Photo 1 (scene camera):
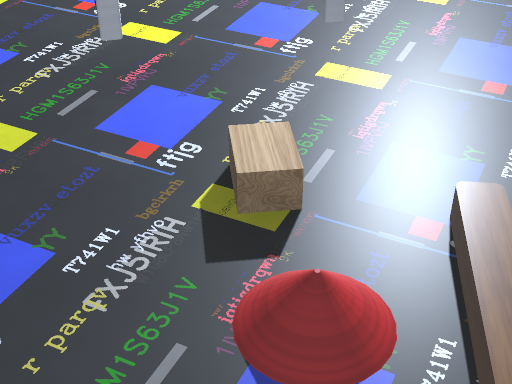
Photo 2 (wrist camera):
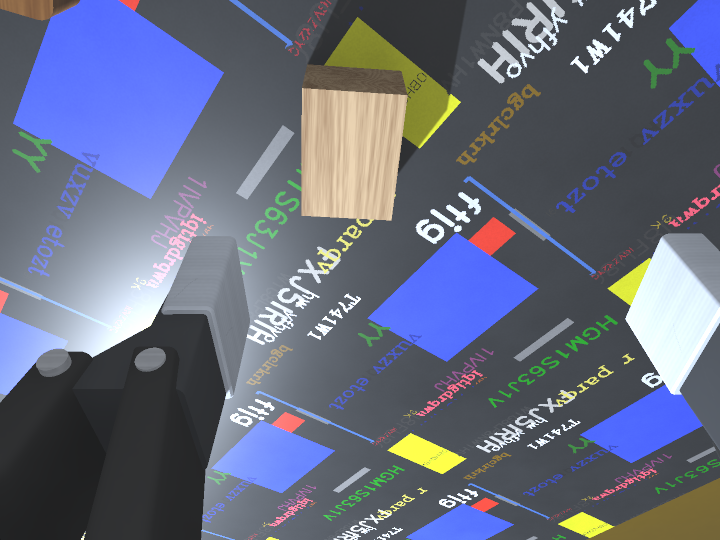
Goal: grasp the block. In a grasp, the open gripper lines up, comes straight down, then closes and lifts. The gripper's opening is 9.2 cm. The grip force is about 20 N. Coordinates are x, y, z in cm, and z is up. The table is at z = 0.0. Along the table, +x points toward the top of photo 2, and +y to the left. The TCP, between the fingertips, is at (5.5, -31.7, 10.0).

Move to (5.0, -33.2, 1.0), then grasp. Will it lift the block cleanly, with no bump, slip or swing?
No

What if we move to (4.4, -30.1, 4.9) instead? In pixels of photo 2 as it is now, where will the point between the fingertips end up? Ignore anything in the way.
(367, 208)

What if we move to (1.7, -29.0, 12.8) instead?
(327, 482)
